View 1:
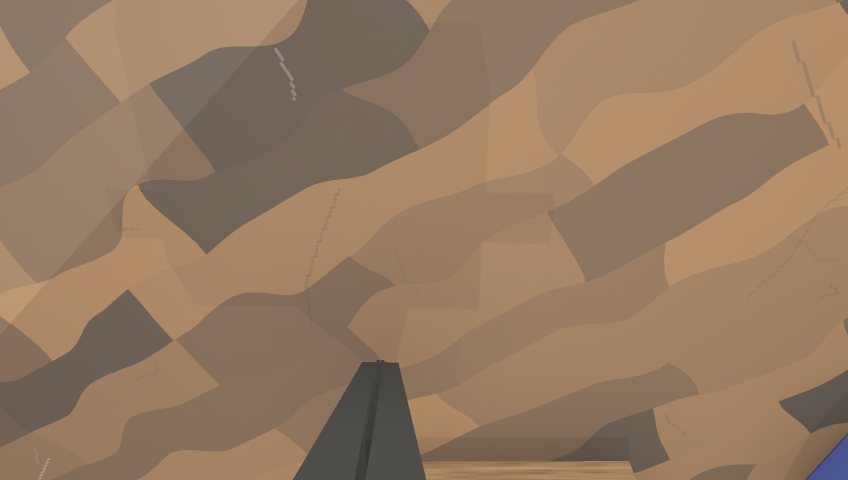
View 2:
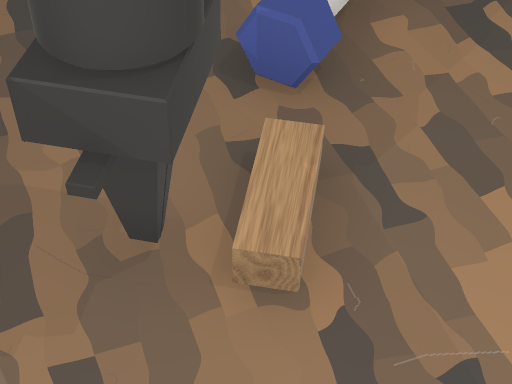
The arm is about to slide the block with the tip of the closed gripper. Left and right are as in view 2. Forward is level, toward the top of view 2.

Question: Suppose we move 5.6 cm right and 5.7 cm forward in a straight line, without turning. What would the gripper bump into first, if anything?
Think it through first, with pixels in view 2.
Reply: Path of the gripper's tip: [146, 234] to [270, 149]
Height above the table: 0.9 cm to 0.9 cm
After 5.9 cm, a finger hits the block at [260, 141].
Answer: The block
